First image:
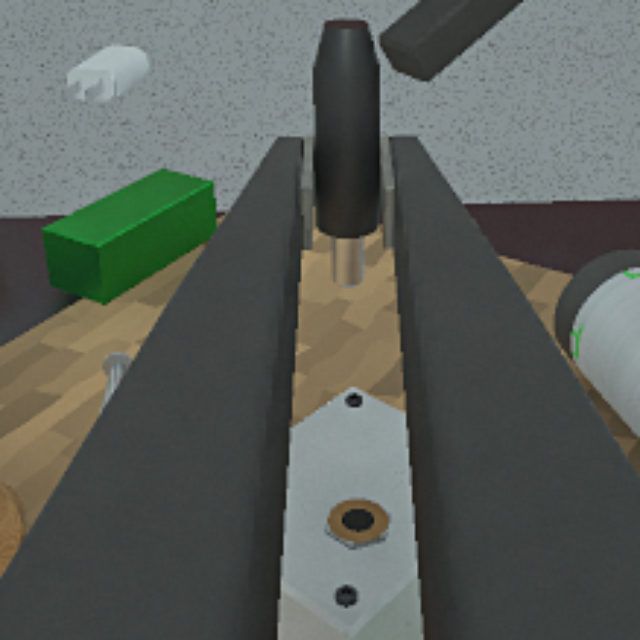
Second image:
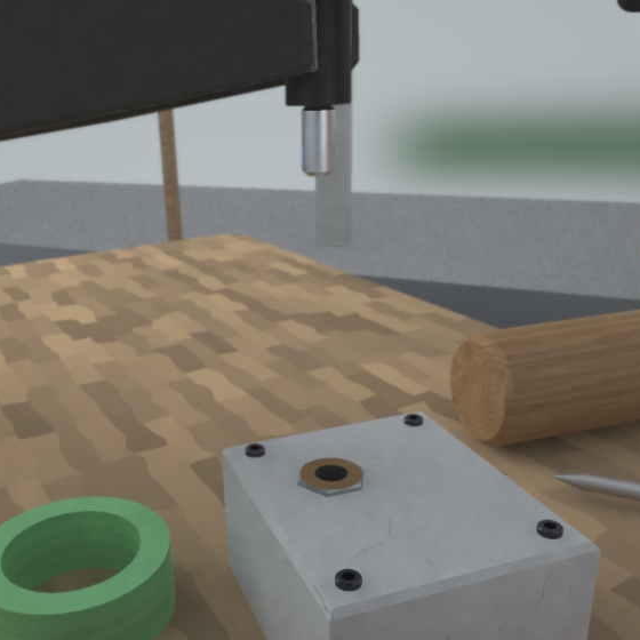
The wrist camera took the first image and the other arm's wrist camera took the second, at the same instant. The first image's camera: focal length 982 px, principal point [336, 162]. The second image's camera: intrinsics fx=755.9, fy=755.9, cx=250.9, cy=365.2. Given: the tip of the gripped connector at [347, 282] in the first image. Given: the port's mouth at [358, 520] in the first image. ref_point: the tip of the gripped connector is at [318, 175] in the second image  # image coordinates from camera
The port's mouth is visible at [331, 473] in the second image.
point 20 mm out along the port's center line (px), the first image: [357, 435]
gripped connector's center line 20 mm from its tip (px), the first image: [347, 174]
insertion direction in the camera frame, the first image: [0.01, 0.92, 0.39]
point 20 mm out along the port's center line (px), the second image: [331, 374]
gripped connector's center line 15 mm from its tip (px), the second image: [318, 77]
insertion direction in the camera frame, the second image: [0.04, 0.93, 0.37]
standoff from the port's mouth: 0.0541 m
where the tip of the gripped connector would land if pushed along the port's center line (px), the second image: [321, 465]
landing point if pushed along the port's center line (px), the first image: [349, 531]

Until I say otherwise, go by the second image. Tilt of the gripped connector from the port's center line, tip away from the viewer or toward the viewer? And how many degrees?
0°

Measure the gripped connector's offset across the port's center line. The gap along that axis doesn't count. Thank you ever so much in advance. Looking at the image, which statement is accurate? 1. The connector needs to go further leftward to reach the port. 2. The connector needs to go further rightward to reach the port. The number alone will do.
2

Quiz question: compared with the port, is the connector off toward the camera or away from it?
Away from it

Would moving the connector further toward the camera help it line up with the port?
Yes
